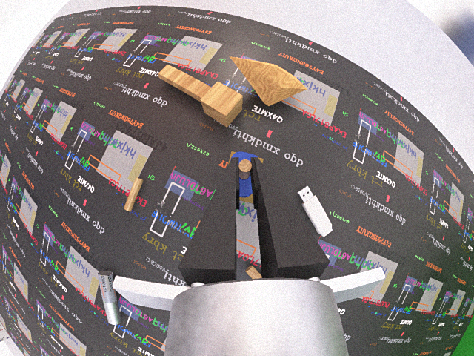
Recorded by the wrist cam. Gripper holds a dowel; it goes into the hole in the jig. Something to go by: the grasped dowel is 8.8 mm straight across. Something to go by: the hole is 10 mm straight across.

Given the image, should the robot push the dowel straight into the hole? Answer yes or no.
Yes. It's lined up and straight, so push it straight in.
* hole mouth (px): [243, 174]
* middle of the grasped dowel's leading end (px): [244, 174]
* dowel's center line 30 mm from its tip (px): [245, 167]
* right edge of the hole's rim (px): [249, 174]
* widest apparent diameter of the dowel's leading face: 10 px
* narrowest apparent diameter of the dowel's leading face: 10 px
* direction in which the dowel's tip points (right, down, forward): [0.02, 0.15, 0.99]
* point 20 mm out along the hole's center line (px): [244, 169]
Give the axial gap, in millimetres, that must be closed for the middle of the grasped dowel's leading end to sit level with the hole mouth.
Can't tell exactly when looking along the axis: about 0 to 16 mm. A side view would settle it.
